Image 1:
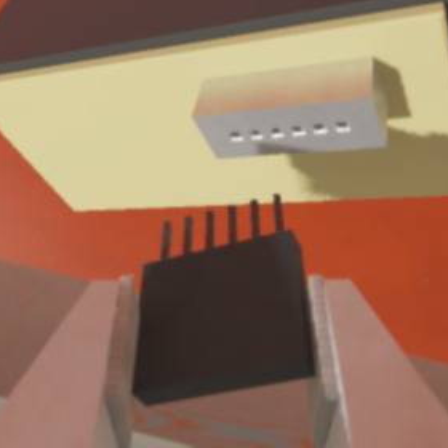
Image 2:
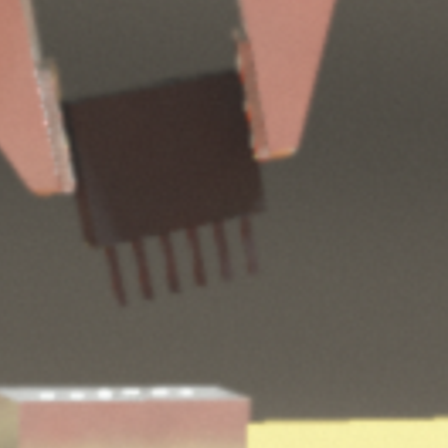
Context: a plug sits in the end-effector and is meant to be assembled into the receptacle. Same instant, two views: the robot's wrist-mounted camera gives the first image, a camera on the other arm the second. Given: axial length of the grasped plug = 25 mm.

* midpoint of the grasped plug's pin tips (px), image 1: [221, 209]
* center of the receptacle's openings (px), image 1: [286, 131]
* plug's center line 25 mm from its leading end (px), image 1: [221, 385]
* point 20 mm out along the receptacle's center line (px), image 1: [266, 248]
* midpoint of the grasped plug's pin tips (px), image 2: [188, 289]
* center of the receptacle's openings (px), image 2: [120, 394]
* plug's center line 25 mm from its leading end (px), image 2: [150, 84]
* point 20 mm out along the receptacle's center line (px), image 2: [124, 227]
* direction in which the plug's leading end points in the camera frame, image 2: [0.13, 0.94, 0.31]
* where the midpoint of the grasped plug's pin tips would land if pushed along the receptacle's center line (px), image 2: [185, 391]
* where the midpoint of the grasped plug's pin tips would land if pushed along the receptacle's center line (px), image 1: [236, 143]
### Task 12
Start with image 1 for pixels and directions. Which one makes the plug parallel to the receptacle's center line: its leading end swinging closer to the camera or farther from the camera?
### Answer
closer
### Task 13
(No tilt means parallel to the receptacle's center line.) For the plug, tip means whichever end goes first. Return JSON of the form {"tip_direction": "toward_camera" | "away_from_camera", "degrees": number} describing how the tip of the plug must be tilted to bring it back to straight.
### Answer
{"tip_direction": "toward_camera", "degrees": 7}
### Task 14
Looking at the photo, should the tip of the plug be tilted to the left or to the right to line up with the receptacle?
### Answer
To the right.
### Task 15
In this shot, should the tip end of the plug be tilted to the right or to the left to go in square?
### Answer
It should be tilted to the right.
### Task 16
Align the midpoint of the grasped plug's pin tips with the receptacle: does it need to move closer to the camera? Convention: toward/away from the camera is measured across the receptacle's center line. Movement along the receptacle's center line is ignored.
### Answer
yes
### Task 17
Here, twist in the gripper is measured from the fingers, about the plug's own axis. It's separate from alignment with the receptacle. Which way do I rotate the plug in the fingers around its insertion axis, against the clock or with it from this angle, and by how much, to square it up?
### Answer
With the clock, 22°
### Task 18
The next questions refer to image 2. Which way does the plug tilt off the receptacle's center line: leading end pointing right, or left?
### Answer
right
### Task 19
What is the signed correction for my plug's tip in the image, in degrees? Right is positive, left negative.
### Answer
-12°
